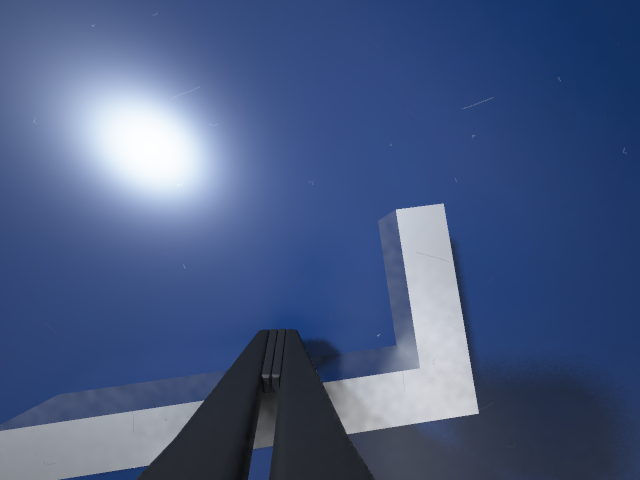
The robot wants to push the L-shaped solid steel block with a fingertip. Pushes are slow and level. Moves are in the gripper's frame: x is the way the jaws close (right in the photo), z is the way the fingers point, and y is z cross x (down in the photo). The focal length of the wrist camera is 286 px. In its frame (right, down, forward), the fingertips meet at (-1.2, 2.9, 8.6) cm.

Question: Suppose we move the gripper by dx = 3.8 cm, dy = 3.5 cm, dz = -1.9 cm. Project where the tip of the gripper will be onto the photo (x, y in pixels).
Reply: (409, 472)

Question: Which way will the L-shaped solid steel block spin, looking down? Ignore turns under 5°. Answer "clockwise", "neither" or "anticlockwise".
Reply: clockwise

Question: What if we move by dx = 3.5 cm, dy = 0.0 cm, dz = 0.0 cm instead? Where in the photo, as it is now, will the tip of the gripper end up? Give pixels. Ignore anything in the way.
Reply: (395, 333)
